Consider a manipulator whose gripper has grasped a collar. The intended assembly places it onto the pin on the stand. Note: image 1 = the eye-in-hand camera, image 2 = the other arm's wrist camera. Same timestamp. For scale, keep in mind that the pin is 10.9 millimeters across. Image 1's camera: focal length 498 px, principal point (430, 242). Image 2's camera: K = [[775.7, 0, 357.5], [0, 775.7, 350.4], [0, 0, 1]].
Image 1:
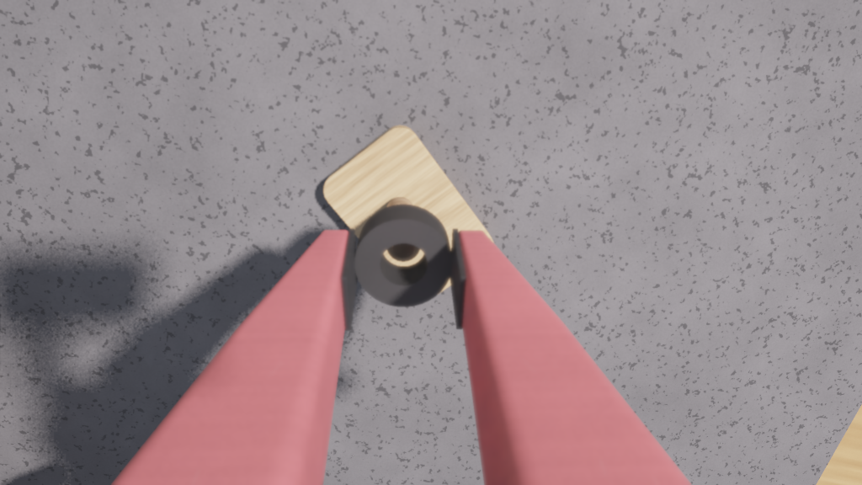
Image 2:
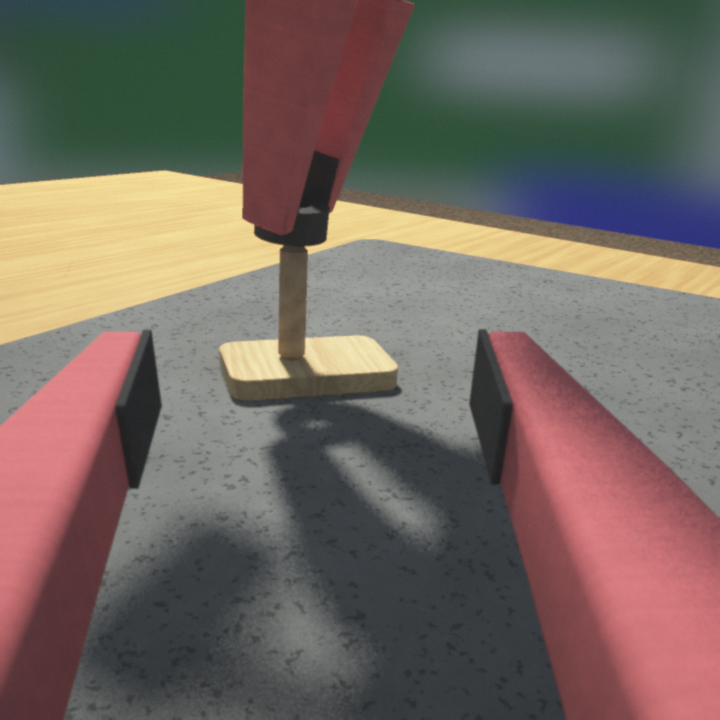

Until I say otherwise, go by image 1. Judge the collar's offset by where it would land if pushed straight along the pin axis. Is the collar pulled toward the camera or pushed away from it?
pulled
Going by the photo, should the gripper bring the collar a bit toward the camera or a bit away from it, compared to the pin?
A bit away from the camera, 1.6 mm.
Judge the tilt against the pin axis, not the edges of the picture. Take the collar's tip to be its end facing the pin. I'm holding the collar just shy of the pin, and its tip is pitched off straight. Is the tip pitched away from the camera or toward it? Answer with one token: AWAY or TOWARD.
TOWARD
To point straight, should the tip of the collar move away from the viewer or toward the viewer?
away
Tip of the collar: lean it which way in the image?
Left
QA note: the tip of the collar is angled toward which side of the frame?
Right
